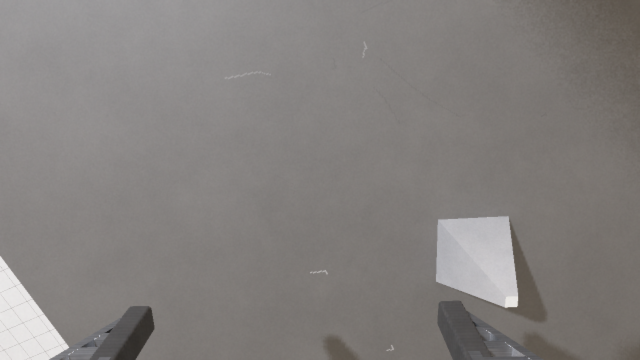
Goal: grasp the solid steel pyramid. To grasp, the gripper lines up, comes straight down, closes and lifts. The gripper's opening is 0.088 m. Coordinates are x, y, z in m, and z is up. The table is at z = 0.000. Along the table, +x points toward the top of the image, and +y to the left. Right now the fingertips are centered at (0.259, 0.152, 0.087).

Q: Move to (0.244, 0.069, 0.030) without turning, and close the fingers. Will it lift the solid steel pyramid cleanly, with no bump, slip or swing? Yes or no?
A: Yes
